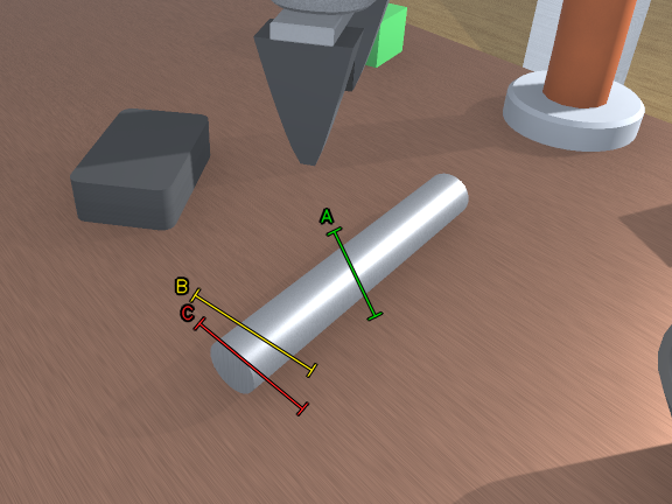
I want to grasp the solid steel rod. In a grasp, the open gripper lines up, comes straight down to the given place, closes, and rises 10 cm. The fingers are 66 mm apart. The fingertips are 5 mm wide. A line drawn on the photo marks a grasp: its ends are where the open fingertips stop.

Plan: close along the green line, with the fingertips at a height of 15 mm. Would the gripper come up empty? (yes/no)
yes
